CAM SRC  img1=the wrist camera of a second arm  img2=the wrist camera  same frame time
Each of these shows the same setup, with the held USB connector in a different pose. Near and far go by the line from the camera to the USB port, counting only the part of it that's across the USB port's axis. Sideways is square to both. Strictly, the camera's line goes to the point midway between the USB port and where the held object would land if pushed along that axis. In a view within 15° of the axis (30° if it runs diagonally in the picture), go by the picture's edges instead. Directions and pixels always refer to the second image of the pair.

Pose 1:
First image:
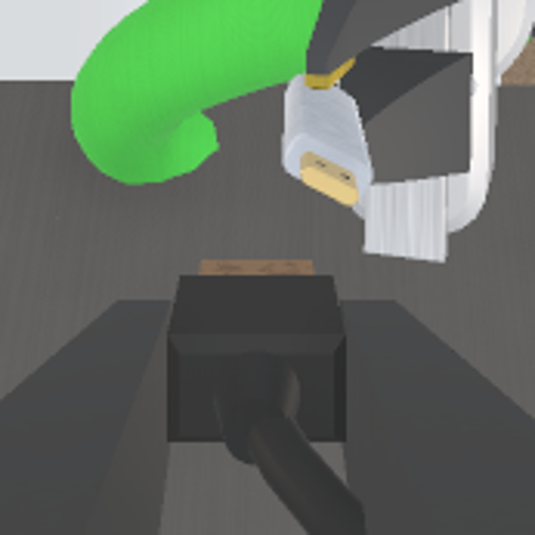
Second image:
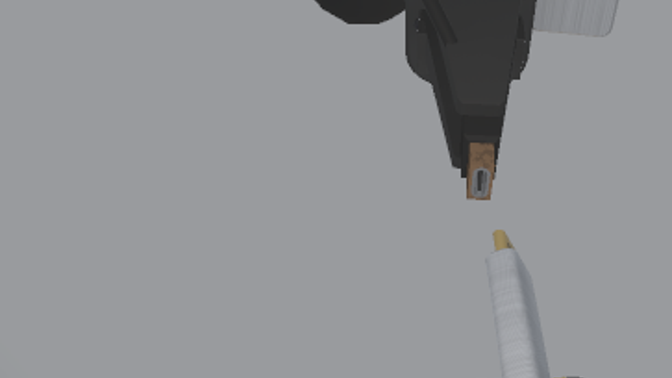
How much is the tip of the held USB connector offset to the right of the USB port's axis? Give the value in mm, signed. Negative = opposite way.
5

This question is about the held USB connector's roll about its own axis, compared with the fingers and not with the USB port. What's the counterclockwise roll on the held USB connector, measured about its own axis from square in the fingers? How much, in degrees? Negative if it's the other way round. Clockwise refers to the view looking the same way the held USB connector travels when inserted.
27.3

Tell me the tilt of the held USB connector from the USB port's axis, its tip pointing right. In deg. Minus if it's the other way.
-5.5

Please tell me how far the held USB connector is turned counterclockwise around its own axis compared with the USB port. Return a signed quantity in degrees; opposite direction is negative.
27.3
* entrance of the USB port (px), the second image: (480, 183)

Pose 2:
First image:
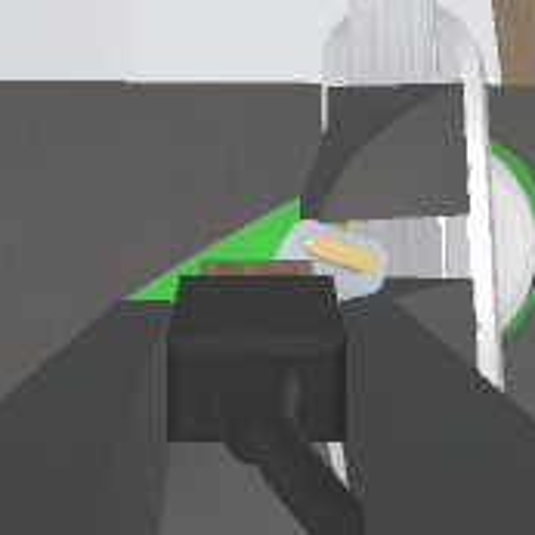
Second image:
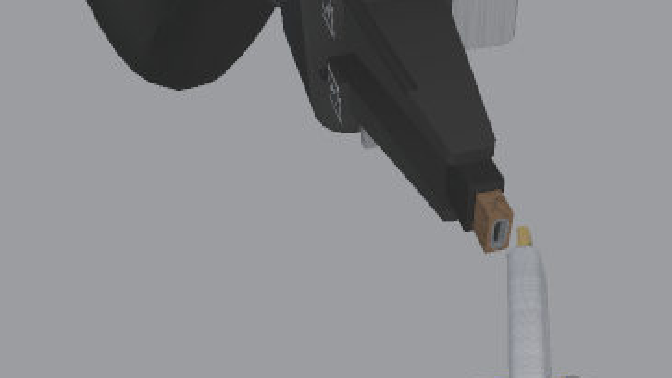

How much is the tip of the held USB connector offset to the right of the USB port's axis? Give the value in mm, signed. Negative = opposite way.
4

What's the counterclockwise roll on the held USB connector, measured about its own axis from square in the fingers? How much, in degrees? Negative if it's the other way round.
17.7

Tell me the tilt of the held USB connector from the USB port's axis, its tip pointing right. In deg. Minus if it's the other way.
19.9

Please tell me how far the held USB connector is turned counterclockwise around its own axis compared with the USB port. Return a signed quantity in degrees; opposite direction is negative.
17.8
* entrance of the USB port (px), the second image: (499, 233)

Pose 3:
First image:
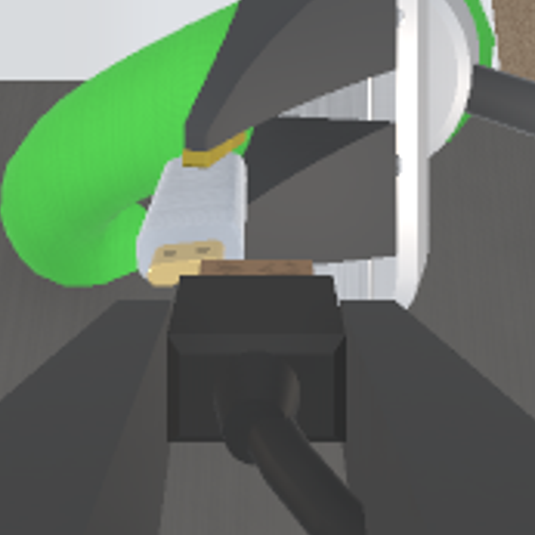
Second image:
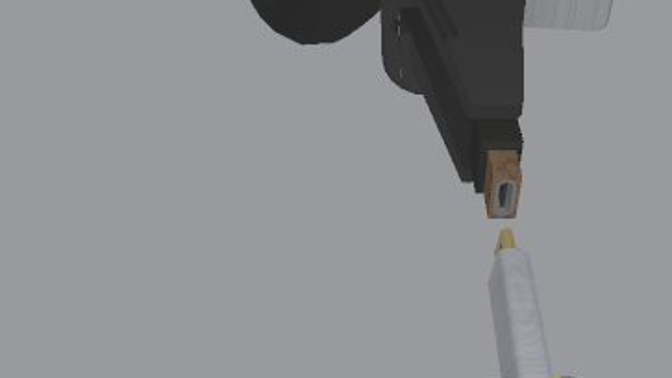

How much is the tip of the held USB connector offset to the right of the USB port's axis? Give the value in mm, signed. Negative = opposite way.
-2

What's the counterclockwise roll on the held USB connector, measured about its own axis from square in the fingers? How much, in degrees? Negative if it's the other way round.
-6.1

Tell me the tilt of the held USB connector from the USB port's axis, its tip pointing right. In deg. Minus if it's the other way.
0.0

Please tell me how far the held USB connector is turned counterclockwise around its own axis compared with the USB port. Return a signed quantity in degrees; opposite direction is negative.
-6.1
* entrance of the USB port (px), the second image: (504, 198)
